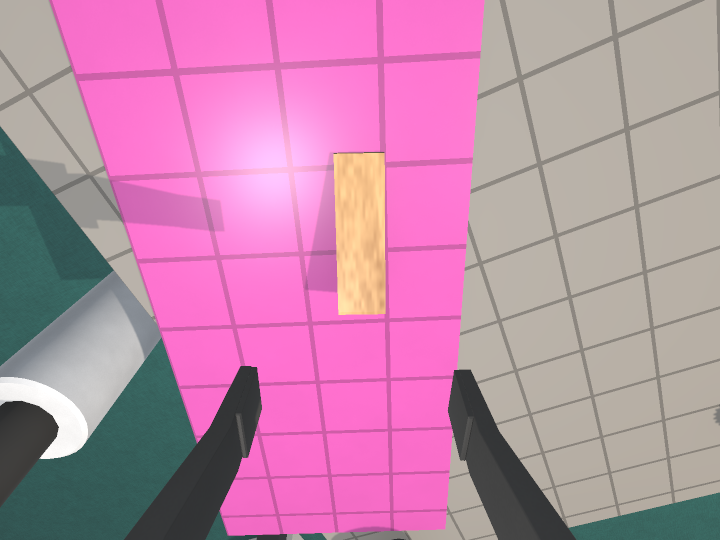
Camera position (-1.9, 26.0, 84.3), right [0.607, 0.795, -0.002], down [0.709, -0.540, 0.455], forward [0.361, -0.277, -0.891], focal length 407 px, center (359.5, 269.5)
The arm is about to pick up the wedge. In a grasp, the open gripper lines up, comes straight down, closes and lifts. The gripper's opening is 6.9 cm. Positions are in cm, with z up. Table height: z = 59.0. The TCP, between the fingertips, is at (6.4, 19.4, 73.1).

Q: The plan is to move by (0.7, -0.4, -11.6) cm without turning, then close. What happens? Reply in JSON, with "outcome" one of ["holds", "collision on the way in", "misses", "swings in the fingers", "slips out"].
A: {"outcome": "misses"}
